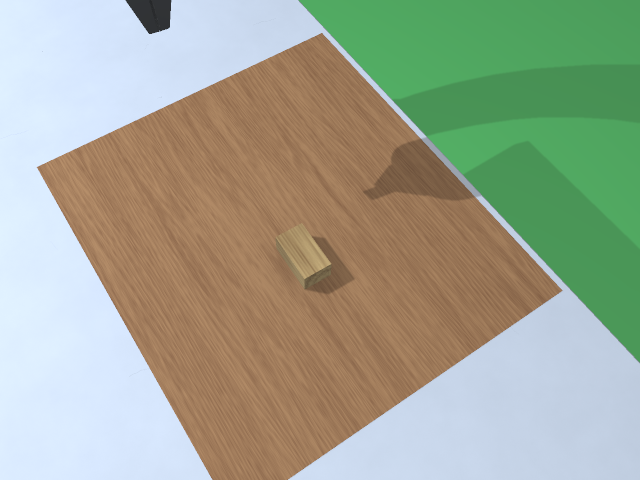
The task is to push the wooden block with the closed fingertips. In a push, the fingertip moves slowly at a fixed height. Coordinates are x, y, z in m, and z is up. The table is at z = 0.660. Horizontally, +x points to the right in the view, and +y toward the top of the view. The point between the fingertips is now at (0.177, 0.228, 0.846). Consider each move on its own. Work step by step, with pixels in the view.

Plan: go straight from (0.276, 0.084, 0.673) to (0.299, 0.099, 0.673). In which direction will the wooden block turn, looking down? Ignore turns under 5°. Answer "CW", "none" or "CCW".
Center of mass: (303, 256)
Path: (284, 286) to (310, 272)
Looking along the push, its line passes 0.019 m right of the center of mass.
Pushing on the right turns it counterclockwise.
Answer: CCW

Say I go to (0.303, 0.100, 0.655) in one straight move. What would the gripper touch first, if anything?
Path of the gripper's tip: (158, 30) to (314, 280)
Height above the table: 0.186 m to -0.005 m
After 0.223 m, a finger hits the wooden block at (294, 246).
Answer: The wooden block

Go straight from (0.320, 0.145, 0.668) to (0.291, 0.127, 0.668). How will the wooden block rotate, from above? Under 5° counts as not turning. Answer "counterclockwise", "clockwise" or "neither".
Center of mass: (303, 256)
Path: (332, 232) to (302, 248)
Looking along the push, its line passes 0.009 m right of the center of mass.
Pushing on the right turns it counterclockwise.
Answer: counterclockwise
